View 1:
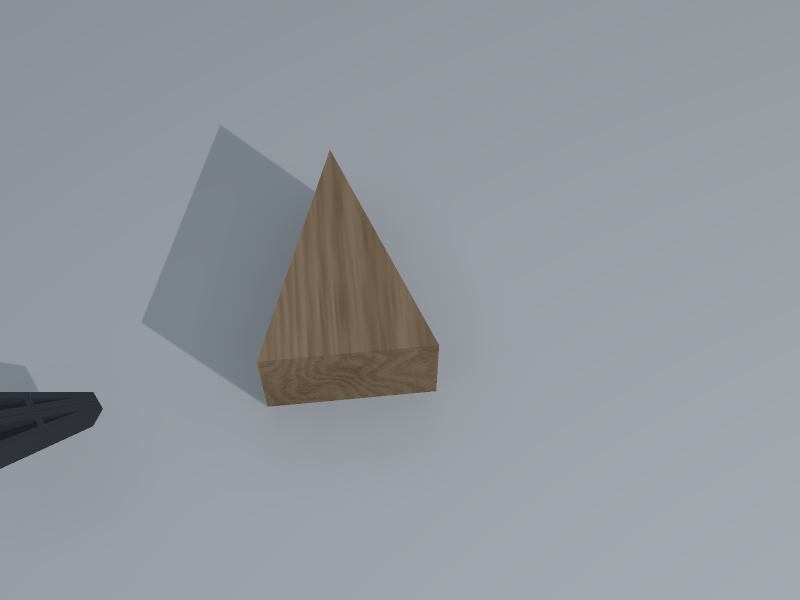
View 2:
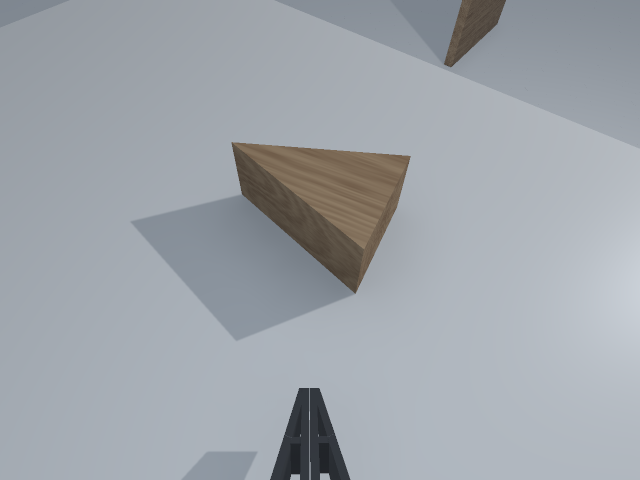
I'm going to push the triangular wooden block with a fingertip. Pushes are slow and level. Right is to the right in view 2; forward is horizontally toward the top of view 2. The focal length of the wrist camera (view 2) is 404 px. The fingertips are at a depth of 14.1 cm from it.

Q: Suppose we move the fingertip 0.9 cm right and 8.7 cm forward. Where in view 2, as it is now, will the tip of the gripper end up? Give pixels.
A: (330, 208)

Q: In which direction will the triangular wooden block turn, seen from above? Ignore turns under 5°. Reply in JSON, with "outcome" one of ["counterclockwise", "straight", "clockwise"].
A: {"outcome": "counterclockwise"}

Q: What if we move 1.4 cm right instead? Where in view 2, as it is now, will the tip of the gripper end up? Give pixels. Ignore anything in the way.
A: (350, 399)

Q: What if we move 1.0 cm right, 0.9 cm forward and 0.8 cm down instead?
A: (336, 378)
